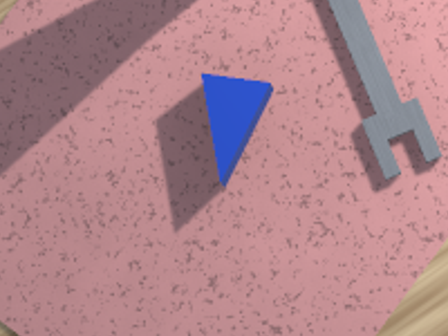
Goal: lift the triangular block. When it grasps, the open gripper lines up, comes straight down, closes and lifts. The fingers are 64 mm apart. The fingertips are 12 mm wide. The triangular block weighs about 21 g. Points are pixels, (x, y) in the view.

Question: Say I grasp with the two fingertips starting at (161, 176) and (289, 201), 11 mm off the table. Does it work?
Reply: Yes.
